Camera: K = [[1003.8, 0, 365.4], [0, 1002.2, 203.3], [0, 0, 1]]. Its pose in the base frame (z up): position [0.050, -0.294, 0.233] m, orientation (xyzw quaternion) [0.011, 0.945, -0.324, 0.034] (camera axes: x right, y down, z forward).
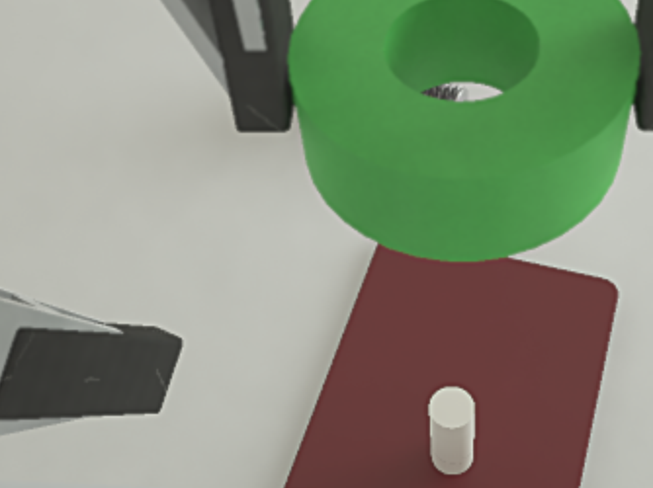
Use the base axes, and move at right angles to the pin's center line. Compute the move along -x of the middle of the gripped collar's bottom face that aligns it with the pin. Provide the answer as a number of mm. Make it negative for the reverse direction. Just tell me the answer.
-1.3

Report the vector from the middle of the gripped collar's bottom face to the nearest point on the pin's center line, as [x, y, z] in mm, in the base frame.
[1.3, -3.0, 0.0]

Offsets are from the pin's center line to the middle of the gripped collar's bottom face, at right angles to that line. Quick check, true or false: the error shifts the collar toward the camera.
True

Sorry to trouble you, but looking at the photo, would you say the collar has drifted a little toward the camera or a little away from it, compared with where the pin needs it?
toward

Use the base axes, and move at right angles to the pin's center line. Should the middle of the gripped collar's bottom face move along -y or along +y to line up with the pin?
-y

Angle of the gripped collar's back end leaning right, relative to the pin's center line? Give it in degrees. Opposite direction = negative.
0.0

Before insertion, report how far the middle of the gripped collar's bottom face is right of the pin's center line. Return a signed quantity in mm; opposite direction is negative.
+1.4

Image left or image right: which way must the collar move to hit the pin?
Image left

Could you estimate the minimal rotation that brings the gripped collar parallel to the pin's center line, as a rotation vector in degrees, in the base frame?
[0, 0, 0]

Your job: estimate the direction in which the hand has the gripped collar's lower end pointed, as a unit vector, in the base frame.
[0.00, 0.00, -1.00]

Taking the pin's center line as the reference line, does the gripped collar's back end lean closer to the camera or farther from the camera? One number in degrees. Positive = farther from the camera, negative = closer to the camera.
0.0

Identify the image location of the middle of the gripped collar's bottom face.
(461,133)

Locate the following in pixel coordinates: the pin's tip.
(451,407)

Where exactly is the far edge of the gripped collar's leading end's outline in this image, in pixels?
(460,25)

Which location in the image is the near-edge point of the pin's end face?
(451,428)

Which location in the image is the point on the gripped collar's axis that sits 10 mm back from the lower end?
(461,71)

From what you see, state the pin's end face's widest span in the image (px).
45

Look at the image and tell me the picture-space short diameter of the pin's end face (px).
41

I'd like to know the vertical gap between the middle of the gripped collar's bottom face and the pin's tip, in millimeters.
76.7

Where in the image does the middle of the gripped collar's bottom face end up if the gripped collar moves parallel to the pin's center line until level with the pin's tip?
(459,422)

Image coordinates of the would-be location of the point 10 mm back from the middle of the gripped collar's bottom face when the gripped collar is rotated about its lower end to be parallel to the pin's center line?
(461,71)
